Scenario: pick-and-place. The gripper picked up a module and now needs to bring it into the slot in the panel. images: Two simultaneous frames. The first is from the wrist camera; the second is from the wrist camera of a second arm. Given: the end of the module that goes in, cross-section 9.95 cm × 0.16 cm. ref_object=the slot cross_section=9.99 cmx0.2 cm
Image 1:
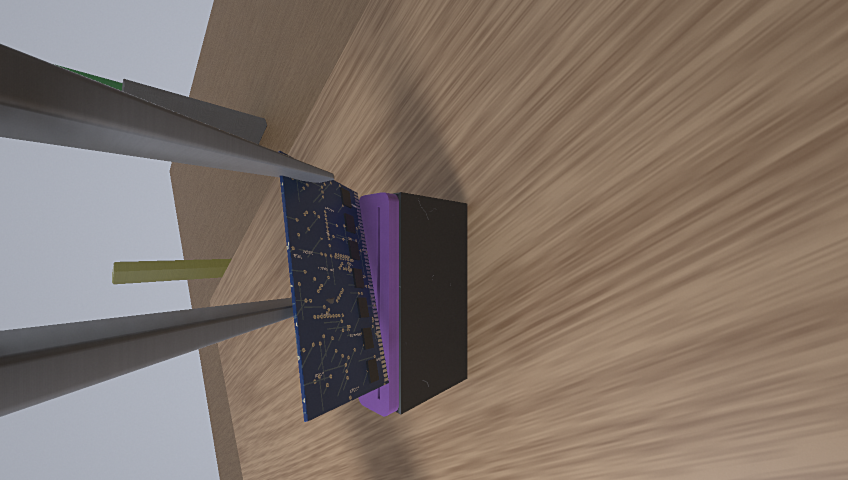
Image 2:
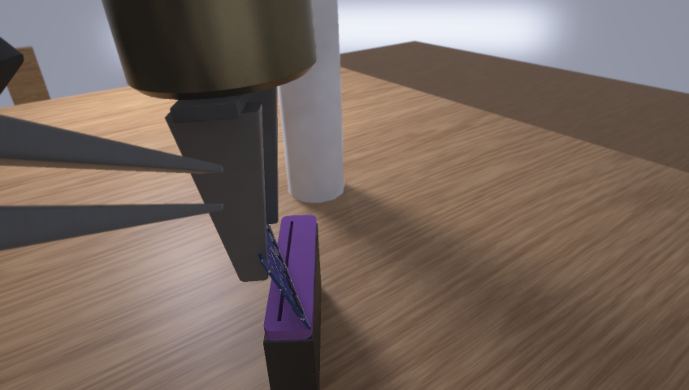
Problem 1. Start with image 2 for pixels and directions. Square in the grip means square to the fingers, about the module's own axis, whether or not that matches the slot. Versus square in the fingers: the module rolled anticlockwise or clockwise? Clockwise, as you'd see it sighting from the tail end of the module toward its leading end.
anticlockwise
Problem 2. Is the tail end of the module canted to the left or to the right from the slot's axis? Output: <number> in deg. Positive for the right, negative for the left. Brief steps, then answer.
Leading end at [286, 269]
20 mm back along its center line: [272, 248]
If it were straight, that would be at [283, 242]
The difference has a component of 12.0 px to the left
At about 1.73 px/mm, that's 12.0 / 1.73 = 6.9 mm
Its tail end leans asin(6.9 / 20) = 20° that way, so its leading end points to the right
Answer: -20
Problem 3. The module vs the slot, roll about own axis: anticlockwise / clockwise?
anticlockwise
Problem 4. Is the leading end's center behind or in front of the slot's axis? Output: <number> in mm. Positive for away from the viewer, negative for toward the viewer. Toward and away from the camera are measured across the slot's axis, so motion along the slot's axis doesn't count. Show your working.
Image 2: leading end at [286, 269], slot at [286, 263]
Image 1: leading end at [371, 281], slot at [378, 302]
Let g be the gap along the axis, d the offset away from image 2's camera, and s the offset to the right in image 2
s ≈ -0.5 mm
In image 2 it looks -3.8 mm out along the axis: 0.8 g + 0.6 d = -3.8
In image 1 it looks -11.4 mm across the axis (down is positive): 1.0 d - 0.08 s = -11.4
Solving: g = 3.8 mm, d = -11.4 mm
Answer: -11.4
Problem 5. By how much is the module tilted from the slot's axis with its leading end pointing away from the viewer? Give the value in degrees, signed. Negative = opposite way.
7
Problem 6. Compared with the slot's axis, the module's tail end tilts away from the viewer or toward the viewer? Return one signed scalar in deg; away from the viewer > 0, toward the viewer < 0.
-7
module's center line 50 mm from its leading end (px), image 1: [300, 273]
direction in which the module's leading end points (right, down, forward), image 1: [0.38, 0.16, 0.91]
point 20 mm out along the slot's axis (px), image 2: [283, 237]
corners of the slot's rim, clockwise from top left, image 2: [290, 222], [293, 222], [281, 317], [277, 317]
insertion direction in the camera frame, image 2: [0.02, 0.87, 0.49]
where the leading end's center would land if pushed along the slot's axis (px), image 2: [287, 274]
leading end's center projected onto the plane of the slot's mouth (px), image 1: [376, 280]
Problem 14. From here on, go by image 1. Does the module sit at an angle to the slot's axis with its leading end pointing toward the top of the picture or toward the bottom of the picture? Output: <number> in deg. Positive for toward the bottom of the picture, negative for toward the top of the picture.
6
